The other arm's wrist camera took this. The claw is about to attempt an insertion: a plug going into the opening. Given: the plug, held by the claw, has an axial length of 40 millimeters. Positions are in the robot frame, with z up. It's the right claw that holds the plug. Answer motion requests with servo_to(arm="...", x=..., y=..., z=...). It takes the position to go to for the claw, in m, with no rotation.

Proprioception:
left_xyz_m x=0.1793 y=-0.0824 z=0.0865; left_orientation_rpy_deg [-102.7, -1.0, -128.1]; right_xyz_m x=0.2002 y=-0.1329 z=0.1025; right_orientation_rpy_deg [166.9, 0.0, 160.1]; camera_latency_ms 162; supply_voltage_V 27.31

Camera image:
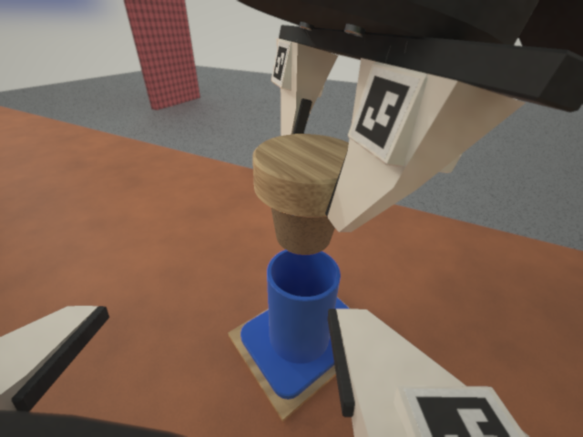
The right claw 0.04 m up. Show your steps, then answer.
Now at x=0.2002 y=-0.1329 z=0.1025
Move by x=0.0000 y=0.0000 z=0.0400
x: 0.2002 + 0.0000 = 0.2002
y: -0.1329 + 0.0000 = -0.1329
z: 0.1025 + 0.0400 = 0.1425
So: servo_to(arm="right", x=0.2002, y=-0.1329, z=0.1425)

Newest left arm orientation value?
[-102.7, -1.0, -128.1]
